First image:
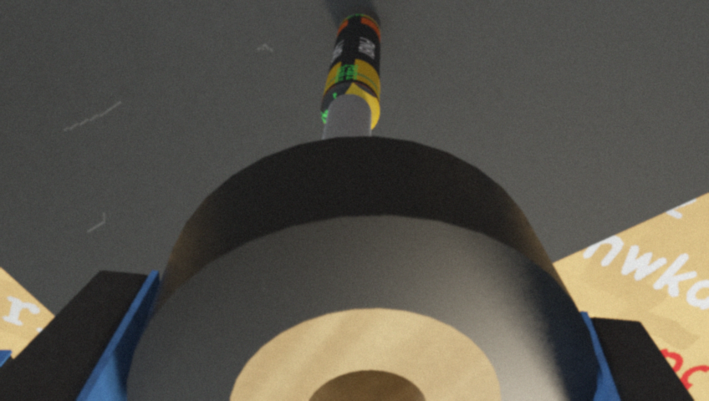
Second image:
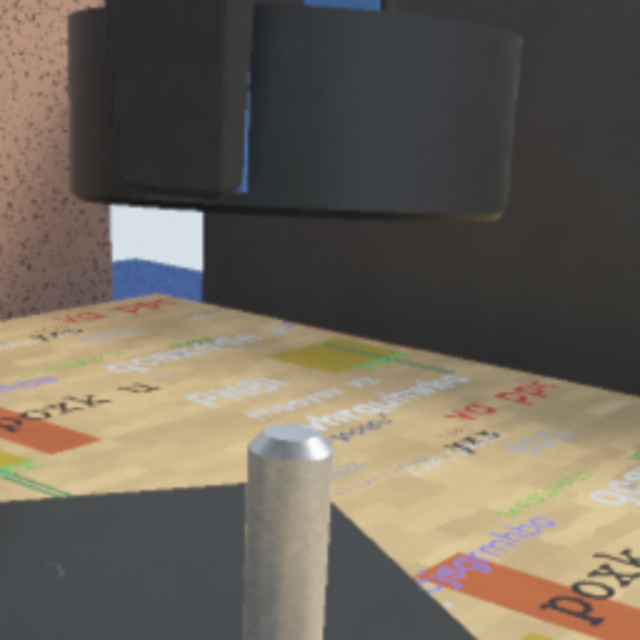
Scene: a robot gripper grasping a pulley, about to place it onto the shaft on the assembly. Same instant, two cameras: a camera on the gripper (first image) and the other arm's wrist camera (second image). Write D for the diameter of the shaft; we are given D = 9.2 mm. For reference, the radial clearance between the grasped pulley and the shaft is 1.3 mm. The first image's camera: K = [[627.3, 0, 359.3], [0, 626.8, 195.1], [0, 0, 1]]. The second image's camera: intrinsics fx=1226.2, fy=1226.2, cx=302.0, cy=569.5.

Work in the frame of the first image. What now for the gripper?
Swing the pulley's rear end 5.0 degrees to the left, pivoting on its leading end. Shift the pulley 3.6 mm to the left and 2.6 mm further from the camera. Then guide it straight on.
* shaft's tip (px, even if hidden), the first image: [337, 219]
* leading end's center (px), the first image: [356, 305]
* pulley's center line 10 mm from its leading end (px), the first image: [362, 366]
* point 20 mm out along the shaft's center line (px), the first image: [326, 305]
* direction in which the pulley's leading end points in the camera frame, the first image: [-0.06, -0.48, 0.88]
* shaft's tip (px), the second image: [291, 432]
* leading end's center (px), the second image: [288, 208]
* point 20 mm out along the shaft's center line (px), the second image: [300, 240]
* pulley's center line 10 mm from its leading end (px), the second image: [292, 104]
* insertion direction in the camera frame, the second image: [-0.05, 0.92, 0.40]
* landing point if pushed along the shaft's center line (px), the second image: [279, 420]
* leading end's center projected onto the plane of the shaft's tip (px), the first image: [362, 207]
